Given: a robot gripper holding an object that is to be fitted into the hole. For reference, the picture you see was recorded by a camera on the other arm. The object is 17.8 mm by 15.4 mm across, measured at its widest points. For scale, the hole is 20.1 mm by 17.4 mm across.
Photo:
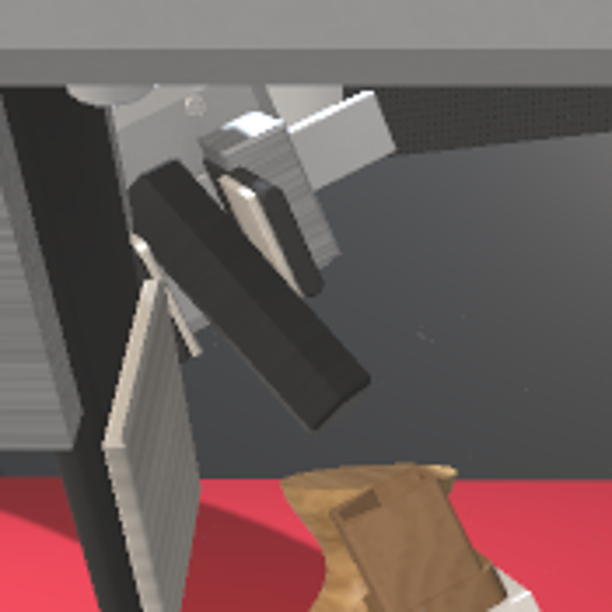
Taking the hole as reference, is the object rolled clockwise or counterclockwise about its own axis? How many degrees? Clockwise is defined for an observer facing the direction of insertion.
Counterclockwise, 2 degrees
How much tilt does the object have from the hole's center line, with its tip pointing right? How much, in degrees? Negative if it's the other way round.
+15
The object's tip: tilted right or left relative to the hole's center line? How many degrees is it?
Right, 15 degrees
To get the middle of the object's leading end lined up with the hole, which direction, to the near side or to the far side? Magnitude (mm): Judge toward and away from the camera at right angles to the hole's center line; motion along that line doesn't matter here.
Unclear from this view: somewhere between 13 mm to the near side and 2 mm to the far side. I'd look again from closer, or from another side.
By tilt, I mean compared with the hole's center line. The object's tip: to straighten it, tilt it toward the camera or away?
Away, by 14°.
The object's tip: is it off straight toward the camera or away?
Toward, by 14°.
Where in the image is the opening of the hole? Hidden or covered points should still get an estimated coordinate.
(381, 495)
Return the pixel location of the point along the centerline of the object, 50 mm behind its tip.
(172, 217)
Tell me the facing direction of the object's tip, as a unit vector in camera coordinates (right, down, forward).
[0.66, 0.75, -0.02]
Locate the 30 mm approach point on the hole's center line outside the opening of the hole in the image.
(309, 353)
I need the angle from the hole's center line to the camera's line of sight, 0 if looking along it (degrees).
79 degrees
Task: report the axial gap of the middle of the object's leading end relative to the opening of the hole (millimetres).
17 mm
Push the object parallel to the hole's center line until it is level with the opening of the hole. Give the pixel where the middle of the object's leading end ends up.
(382, 486)
